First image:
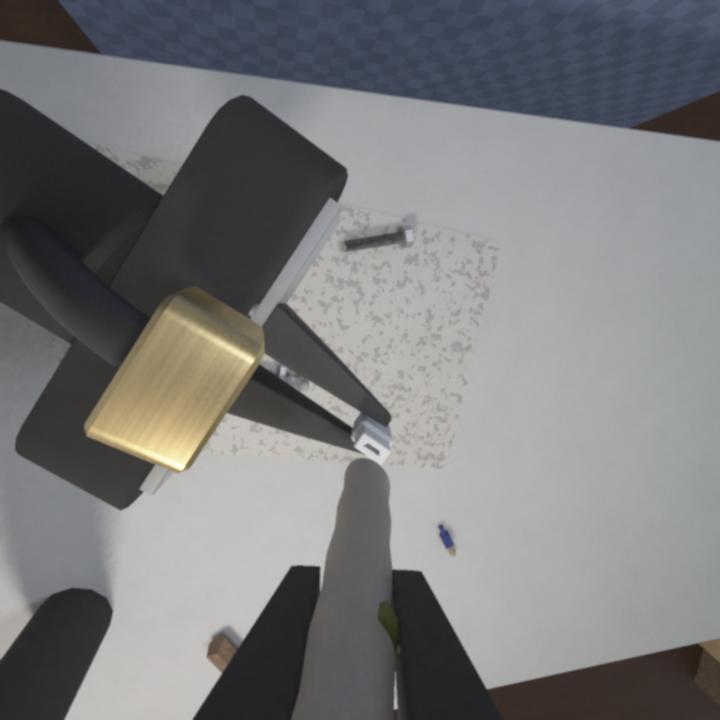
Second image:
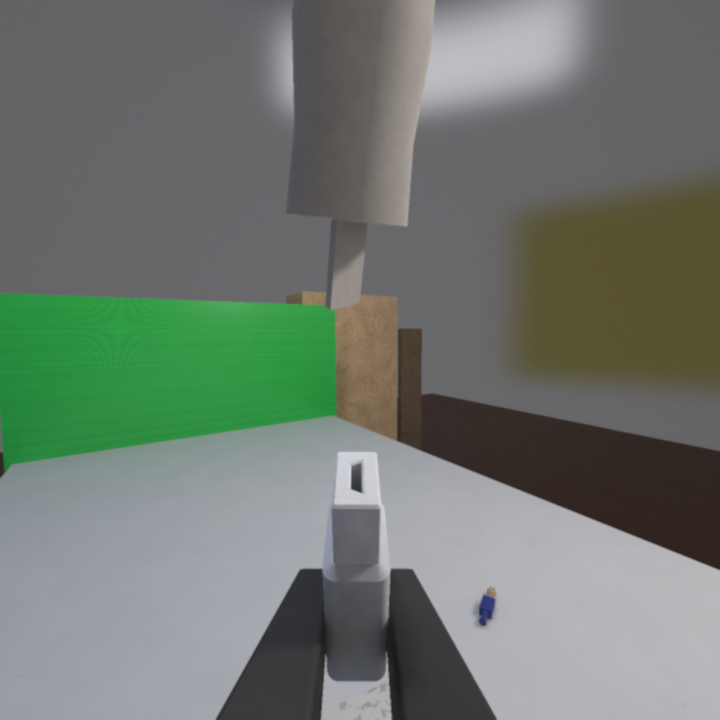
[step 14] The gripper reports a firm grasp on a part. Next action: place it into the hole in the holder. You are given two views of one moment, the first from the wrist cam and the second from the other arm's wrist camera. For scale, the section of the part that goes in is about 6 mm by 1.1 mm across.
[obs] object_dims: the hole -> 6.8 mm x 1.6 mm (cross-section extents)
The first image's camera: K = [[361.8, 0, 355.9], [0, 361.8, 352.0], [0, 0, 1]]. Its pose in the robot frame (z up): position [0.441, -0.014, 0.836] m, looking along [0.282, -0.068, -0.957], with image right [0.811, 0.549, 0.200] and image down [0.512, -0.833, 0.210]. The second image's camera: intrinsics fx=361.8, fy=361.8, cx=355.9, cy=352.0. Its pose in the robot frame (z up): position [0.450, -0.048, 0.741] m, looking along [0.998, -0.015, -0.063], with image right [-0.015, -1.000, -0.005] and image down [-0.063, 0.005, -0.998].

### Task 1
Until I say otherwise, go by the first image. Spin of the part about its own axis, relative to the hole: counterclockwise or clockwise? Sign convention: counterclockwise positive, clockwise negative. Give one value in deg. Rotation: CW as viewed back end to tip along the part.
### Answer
-31

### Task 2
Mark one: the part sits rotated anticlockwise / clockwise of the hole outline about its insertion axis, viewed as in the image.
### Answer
clockwise

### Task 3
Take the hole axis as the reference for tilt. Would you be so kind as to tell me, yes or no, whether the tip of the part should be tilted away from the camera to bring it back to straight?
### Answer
Yes

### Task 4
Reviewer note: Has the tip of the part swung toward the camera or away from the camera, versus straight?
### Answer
The tip has swung 5° toward the camera.

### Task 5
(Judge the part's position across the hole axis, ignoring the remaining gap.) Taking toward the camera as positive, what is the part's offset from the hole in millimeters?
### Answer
2.9 mm

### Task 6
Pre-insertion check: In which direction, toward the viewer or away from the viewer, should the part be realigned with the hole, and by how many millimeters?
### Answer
Away from the viewer, 2.9 mm

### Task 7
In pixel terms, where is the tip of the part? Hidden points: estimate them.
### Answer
(368, 467)

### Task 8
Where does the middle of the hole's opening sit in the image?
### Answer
(372, 448)

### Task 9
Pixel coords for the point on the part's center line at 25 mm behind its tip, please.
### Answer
(363, 519)

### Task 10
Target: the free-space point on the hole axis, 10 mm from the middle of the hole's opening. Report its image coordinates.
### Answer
(372, 458)

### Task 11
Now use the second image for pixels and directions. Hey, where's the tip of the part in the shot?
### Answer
(341, 305)

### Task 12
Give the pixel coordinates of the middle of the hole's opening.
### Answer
(356, 475)

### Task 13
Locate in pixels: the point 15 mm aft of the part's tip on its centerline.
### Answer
(354, 156)

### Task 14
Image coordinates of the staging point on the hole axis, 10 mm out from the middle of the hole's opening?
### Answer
(356, 413)

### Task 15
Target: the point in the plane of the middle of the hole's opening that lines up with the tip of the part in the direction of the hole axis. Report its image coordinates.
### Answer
(344, 488)

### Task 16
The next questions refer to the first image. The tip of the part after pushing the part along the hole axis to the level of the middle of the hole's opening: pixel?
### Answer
(368, 441)

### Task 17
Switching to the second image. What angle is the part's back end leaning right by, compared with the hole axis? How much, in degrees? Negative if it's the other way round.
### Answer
+6

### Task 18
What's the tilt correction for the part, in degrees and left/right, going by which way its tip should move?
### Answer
6° right
